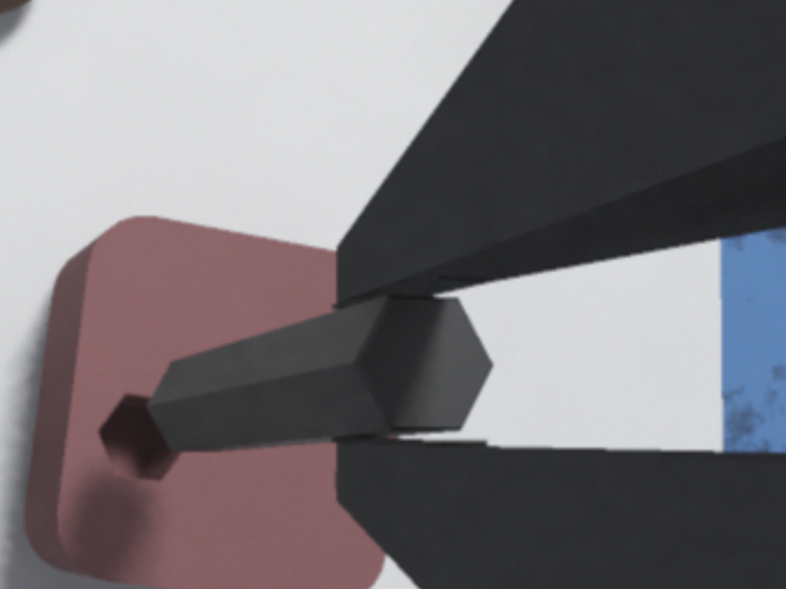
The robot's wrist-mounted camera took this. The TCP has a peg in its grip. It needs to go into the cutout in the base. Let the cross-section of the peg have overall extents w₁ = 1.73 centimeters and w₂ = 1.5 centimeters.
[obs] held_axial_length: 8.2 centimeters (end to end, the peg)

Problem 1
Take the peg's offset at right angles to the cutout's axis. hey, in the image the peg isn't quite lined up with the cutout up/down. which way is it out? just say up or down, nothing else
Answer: up

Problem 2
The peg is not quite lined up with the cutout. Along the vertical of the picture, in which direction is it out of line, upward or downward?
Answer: Upward

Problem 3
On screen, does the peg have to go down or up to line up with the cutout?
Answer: Down

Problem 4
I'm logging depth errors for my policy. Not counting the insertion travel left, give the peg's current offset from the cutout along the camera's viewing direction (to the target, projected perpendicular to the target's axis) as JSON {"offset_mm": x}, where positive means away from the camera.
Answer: {"offset_mm": 1.3}

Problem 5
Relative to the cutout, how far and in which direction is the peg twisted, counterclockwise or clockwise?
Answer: It's twisted 7.6° counterclockwise.

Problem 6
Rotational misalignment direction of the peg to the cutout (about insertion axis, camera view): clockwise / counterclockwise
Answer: counterclockwise

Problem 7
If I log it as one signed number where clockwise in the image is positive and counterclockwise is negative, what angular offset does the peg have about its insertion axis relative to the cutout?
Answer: -7.6°
